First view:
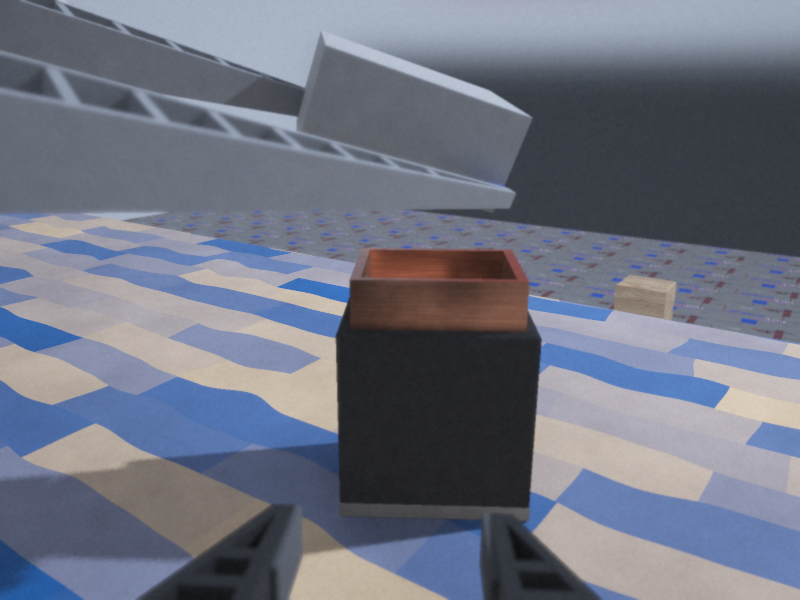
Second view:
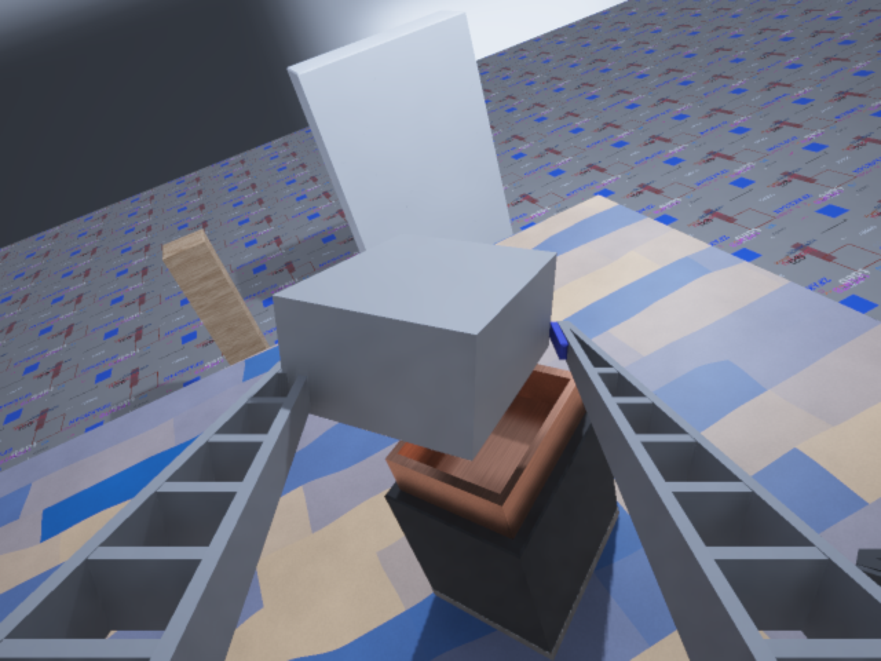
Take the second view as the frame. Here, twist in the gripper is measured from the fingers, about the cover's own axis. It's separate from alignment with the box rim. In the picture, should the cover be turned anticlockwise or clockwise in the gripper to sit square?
anticlockwise

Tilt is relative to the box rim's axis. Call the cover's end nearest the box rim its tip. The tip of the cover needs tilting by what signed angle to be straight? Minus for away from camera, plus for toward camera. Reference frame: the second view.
-10.0°

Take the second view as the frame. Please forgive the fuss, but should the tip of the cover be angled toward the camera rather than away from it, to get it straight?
No

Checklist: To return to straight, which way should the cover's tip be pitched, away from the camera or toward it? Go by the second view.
The tip should be pitched 10.0° away from the camera.

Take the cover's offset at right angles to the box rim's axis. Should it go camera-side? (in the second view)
No.

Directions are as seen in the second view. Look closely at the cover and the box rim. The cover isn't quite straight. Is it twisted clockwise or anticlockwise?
anticlockwise

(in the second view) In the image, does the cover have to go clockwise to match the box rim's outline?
Yes.

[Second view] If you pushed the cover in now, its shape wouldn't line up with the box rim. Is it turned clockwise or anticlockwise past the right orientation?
It's turned anticlockwise past it.

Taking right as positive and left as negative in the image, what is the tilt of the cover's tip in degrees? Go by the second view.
-17.1°

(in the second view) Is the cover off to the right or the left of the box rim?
It's off to the left.
